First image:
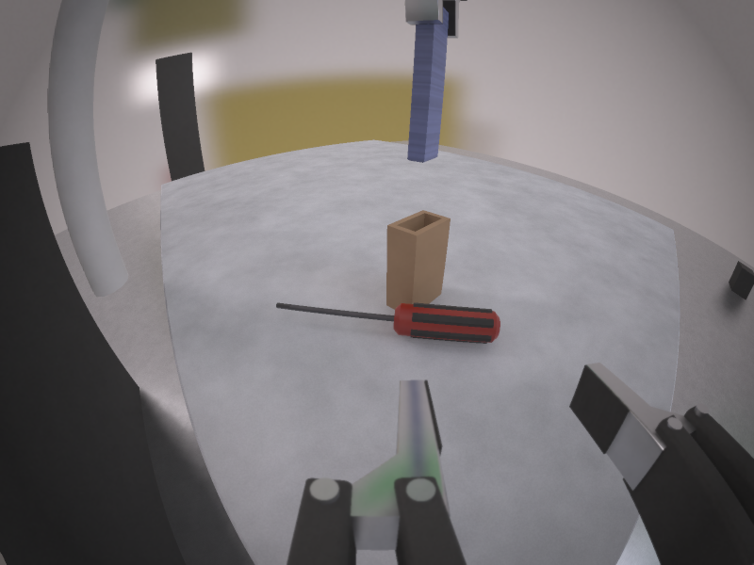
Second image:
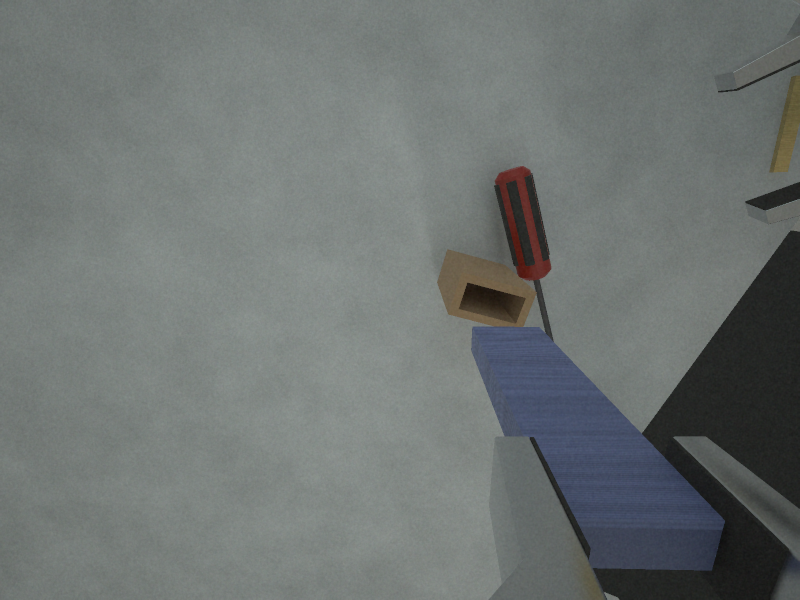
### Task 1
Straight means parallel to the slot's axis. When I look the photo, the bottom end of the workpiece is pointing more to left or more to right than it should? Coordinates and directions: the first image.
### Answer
left
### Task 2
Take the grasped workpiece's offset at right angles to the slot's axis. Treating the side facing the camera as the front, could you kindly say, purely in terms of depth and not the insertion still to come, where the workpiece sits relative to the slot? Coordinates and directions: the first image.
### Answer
Behind it
